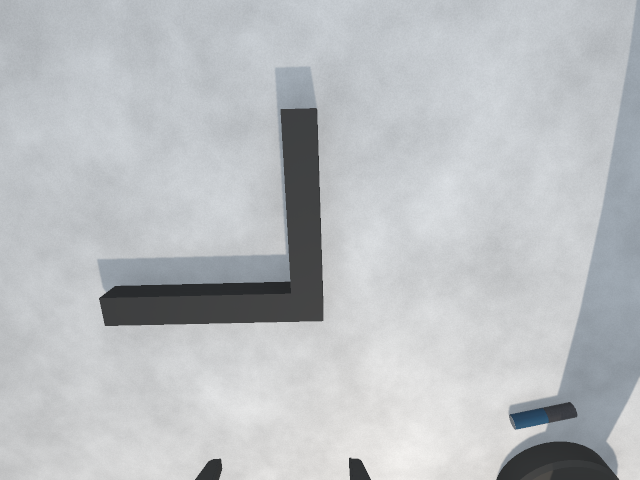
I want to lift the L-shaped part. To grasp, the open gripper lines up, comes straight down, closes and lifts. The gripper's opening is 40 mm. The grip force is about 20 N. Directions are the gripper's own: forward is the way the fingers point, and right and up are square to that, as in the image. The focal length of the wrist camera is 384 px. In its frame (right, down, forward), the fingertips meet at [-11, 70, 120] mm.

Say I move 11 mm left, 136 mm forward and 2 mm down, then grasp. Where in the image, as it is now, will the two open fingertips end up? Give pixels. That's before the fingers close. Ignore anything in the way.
[258, 291] and [319, 290]

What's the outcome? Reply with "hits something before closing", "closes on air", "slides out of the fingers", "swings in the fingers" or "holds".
hits something before closing

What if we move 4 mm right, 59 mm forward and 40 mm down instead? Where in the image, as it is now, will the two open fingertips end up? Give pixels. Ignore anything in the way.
[269, 426] and [350, 426]

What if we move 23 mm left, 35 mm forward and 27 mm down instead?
[195, 445] and [289, 444]
